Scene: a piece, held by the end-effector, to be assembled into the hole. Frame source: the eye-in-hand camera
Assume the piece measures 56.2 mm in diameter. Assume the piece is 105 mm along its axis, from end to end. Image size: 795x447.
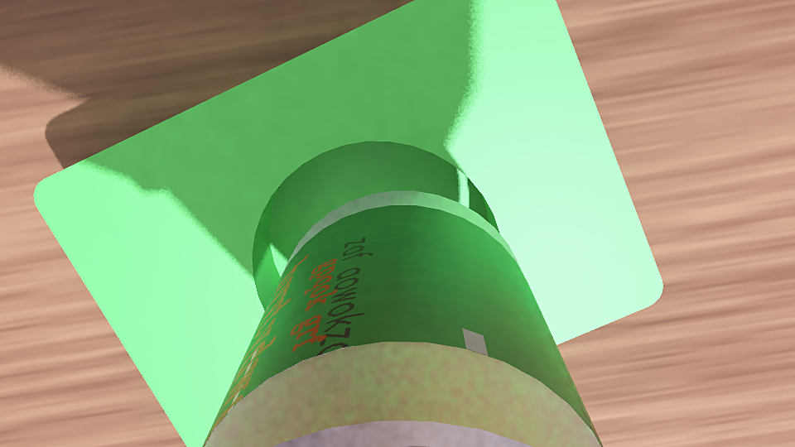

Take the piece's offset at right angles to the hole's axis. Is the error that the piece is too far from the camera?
Yes
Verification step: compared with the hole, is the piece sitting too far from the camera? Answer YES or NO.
YES
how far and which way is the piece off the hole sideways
6.0 mm right
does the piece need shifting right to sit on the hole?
no
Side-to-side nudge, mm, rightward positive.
-6.0 mm
